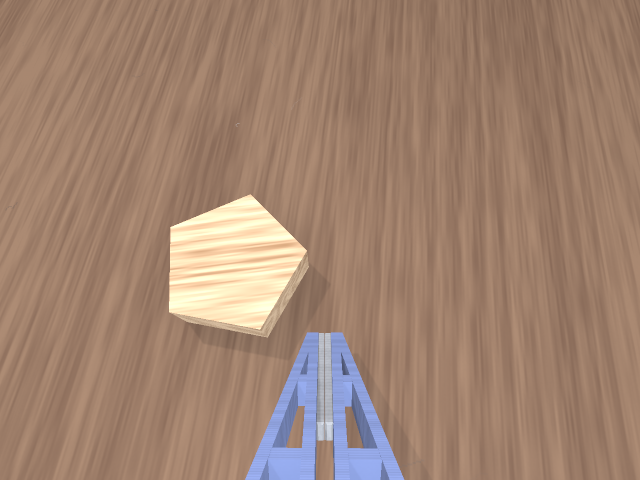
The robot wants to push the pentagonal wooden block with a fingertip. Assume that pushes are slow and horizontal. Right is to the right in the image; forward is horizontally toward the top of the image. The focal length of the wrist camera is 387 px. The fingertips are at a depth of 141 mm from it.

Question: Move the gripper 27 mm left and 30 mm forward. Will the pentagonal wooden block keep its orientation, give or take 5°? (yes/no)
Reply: no
